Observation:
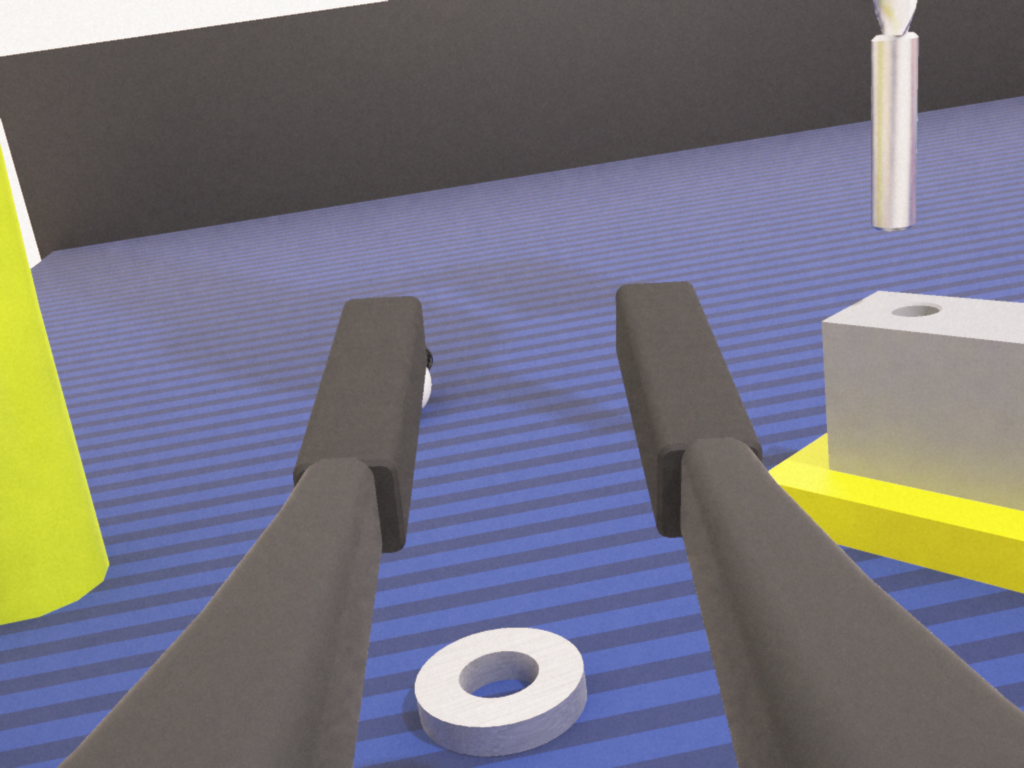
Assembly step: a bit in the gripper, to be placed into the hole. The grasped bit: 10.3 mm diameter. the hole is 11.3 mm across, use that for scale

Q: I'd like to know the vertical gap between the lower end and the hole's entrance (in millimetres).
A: 21 mm
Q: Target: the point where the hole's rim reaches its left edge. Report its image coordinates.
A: x=891, y=310
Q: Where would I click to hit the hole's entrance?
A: x=915, y=309
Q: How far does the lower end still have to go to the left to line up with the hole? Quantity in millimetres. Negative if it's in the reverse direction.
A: -5
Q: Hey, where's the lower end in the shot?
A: x=893, y=227
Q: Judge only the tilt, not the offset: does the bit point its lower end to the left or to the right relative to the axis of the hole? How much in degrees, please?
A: left, 2°
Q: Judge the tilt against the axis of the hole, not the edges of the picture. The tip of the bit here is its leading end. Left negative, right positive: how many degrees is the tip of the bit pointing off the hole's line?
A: -2°
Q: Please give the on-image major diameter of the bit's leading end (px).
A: 36 px
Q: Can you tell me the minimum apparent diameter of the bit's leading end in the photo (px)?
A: 7 px
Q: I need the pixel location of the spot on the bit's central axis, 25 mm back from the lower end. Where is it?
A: x=894, y=123
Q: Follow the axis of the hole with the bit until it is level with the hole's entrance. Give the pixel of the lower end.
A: x=895, y=308
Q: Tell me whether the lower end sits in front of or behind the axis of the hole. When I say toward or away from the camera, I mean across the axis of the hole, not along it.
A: behind
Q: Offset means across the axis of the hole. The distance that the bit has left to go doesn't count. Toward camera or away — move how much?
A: 2 mm toward the camera.
